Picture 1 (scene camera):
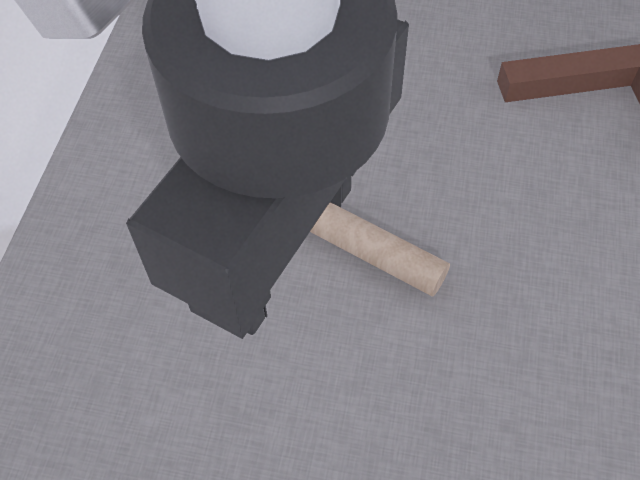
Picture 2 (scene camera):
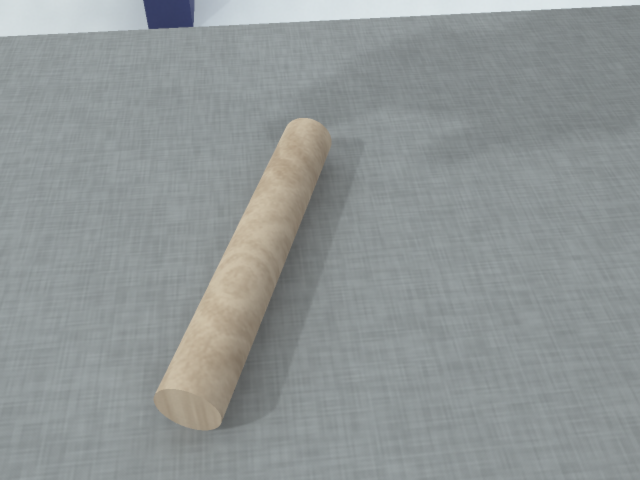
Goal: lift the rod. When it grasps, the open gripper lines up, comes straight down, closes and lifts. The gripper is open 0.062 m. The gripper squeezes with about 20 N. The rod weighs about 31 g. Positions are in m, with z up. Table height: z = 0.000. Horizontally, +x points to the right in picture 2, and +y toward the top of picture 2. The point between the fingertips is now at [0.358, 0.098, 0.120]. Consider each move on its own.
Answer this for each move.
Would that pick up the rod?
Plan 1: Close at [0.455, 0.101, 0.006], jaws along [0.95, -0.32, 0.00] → Yes
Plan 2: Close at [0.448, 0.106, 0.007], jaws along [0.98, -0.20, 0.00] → Yes
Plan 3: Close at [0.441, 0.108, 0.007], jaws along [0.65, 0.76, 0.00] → No
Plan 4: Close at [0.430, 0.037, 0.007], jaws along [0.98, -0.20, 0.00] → Yes
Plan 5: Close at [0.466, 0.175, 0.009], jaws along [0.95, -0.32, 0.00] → Yes
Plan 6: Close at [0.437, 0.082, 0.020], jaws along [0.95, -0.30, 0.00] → No
